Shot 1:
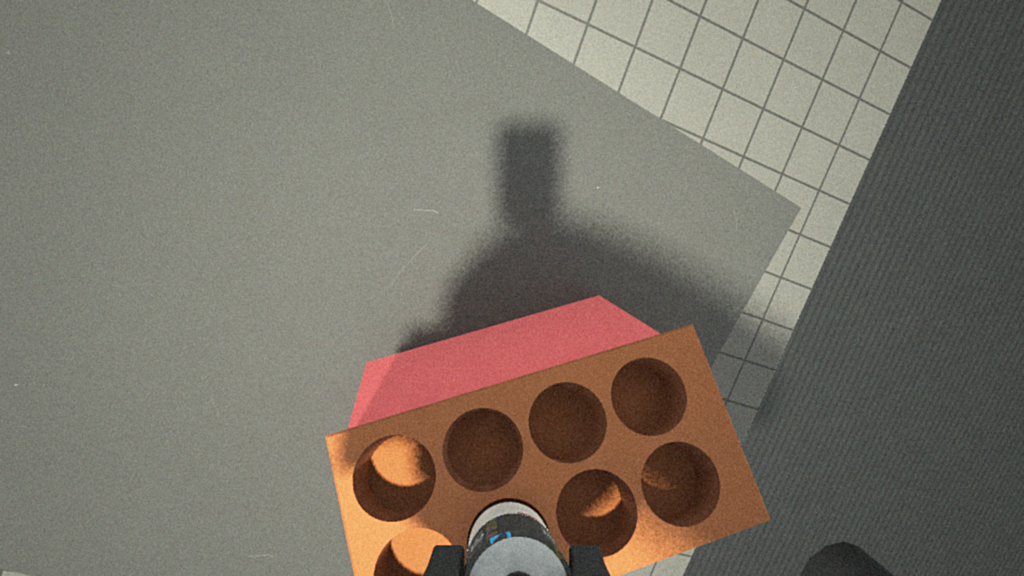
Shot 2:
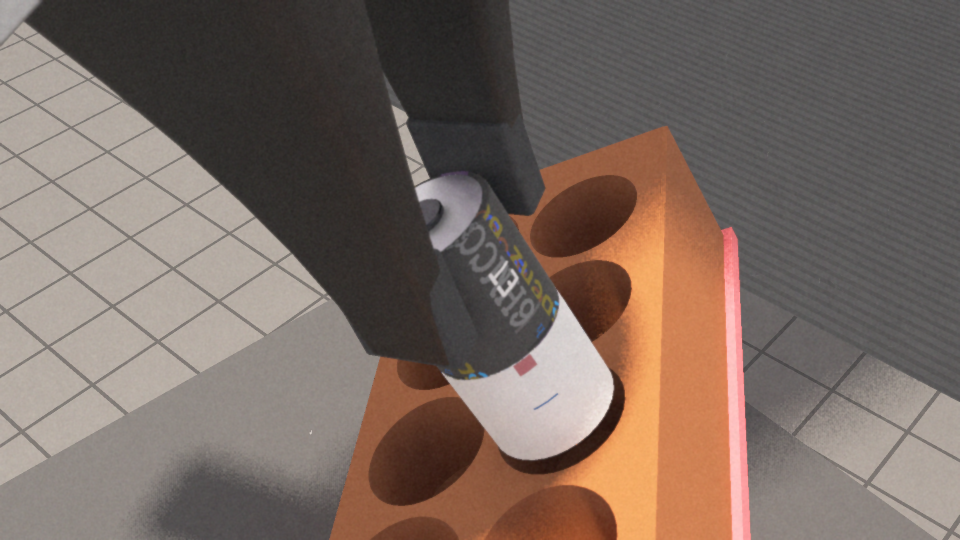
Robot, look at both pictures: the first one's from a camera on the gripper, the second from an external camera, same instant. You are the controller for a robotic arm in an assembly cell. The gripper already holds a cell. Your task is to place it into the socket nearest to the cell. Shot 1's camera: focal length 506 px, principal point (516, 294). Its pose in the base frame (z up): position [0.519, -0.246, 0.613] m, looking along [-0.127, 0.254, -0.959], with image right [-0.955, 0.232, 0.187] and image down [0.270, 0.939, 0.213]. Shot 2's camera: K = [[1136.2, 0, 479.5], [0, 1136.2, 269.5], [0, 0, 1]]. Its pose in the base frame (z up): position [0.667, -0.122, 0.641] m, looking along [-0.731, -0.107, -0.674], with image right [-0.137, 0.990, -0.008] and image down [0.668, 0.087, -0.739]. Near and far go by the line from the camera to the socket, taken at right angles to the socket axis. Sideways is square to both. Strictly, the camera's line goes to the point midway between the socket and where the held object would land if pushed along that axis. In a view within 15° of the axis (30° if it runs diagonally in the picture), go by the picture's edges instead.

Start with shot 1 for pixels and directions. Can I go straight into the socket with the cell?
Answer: Yes. It's lined up and straight, so guide it straight in.
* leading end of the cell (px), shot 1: (509, 545)
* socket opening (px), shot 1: (509, 542)
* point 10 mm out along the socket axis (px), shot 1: (510, 549)
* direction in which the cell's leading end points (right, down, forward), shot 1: [-0.05, 0.26, 0.96]
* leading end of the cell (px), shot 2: (552, 406)
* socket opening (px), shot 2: (559, 416)
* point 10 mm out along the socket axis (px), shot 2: (536, 383)
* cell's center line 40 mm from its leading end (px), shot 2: (450, 262)
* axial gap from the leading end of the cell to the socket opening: 3 mm
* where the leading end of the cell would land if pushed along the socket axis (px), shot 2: (559, 416)
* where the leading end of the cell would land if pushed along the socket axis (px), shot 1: (508, 543)
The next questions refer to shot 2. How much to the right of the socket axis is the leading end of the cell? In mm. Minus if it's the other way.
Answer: 0
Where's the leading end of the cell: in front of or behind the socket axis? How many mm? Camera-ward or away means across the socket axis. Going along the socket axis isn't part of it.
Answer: 0 mm
